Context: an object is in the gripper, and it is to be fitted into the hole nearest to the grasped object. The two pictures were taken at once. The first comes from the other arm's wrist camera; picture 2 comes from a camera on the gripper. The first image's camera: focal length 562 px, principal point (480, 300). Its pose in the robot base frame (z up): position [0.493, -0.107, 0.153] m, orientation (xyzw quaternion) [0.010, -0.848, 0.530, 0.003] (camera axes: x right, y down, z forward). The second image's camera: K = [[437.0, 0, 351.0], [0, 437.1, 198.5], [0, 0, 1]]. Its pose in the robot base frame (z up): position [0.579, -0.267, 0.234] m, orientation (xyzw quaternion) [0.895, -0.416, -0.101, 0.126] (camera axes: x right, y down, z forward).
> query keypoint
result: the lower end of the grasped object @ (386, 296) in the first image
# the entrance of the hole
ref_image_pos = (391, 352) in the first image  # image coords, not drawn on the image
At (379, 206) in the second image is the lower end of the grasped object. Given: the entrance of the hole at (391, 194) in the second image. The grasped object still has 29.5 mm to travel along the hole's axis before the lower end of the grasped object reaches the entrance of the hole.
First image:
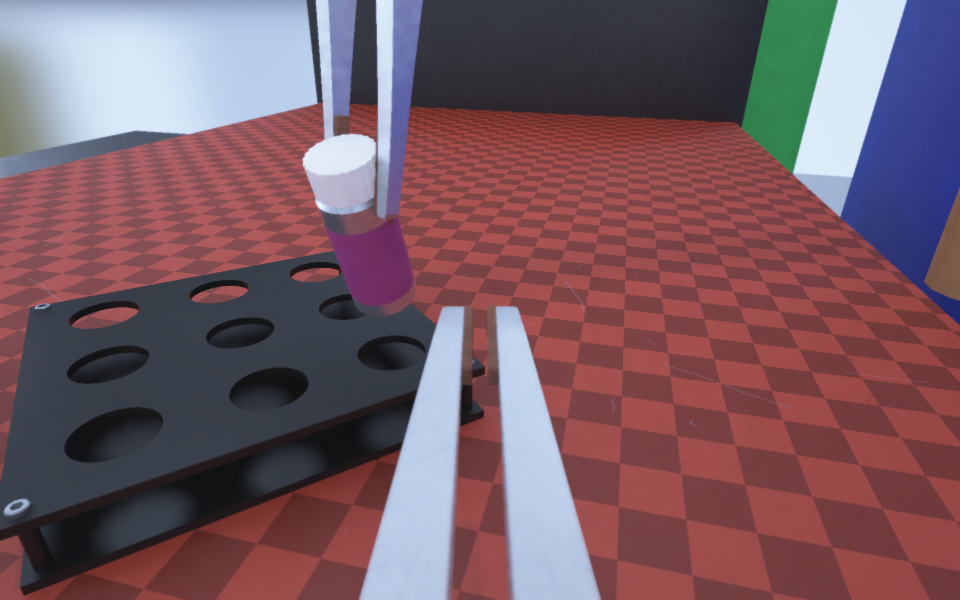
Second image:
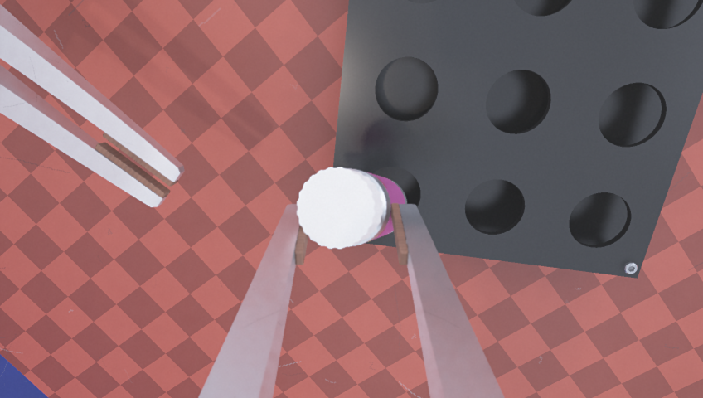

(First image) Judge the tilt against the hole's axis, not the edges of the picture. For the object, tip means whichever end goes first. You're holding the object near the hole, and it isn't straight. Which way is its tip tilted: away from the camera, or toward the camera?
away
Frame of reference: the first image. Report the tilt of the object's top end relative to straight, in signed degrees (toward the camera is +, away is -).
+19°
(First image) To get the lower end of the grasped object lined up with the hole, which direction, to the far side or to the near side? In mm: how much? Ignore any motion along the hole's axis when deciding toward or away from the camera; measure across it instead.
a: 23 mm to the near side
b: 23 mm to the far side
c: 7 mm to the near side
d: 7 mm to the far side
d
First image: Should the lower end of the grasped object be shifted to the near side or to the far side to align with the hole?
Far side
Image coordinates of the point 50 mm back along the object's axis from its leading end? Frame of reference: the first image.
(351, 190)
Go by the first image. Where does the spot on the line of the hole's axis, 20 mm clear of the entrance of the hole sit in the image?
(389, 310)
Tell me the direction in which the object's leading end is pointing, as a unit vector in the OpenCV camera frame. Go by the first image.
[0.11, 0.69, 0.71]
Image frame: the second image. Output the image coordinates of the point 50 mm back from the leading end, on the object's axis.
(347, 207)
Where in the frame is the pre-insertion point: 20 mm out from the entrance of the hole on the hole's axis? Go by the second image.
(392, 208)
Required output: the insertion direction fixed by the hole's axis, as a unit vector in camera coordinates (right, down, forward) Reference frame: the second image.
[0.08, -0.31, 0.95]
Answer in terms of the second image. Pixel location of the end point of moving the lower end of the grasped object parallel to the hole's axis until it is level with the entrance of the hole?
(380, 186)
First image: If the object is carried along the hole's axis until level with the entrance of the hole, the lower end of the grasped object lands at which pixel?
(390, 360)
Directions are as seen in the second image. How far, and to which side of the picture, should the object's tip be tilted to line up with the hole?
11° to the left
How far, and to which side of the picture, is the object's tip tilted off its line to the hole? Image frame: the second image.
11° to the right
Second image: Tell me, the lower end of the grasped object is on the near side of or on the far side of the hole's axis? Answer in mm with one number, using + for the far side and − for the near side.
-4
